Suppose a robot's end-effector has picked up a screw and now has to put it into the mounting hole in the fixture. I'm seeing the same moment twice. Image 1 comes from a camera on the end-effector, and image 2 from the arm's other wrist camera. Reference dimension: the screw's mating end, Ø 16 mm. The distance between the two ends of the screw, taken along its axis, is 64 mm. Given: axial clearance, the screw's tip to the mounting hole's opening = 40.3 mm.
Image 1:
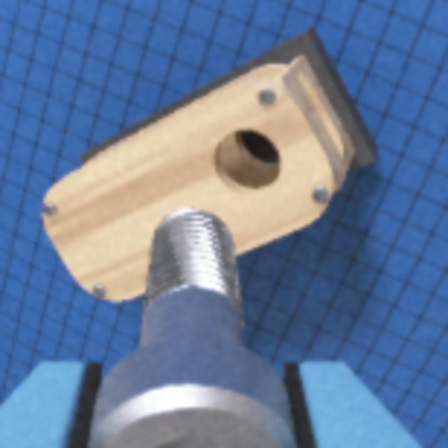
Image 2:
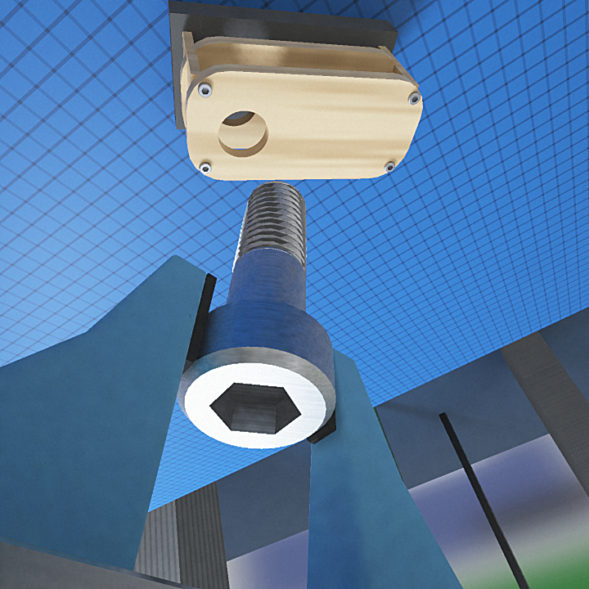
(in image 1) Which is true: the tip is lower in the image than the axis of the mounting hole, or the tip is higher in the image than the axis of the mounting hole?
Lower
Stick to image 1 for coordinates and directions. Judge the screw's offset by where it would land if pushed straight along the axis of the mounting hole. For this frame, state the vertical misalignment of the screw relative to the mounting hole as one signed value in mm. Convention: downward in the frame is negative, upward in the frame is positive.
-3.5 mm
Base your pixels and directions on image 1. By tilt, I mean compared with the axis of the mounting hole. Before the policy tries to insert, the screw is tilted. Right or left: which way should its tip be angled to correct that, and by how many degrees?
Right, 18.4 degrees
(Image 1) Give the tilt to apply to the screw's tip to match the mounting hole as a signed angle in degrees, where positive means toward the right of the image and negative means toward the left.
+18.4°
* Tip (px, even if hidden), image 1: (192, 245)
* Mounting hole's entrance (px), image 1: (247, 162)
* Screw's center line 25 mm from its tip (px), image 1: (192, 310)
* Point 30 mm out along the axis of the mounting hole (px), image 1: (210, 208)
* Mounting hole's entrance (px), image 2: (243, 135)
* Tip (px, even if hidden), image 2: (276, 206)
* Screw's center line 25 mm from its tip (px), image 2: (270, 261)
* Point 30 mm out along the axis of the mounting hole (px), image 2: (260, 191)
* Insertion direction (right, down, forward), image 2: [-0.23, -0.76, 0.61]
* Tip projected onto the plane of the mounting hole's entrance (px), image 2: (250, 127)
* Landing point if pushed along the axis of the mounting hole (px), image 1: (245, 176)
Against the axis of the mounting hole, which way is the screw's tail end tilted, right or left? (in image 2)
Left
